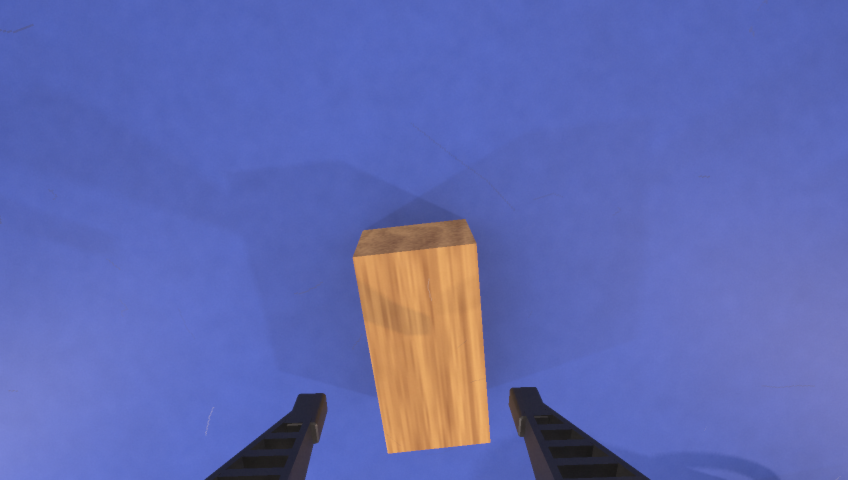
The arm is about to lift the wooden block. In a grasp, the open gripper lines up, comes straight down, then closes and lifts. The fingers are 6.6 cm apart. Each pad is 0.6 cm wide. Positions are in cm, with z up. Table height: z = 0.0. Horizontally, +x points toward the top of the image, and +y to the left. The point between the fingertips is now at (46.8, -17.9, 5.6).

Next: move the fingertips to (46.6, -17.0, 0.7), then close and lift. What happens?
A finger hits the wooden block on the way in.

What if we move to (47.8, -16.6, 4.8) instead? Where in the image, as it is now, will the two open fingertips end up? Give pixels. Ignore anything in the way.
(295, 367) and (473, 362)

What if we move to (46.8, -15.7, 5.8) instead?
(263, 408) and (449, 402)

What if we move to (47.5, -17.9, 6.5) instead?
(320, 406) and (516, 400)

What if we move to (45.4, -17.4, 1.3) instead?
(337, 363) and (476, 359)
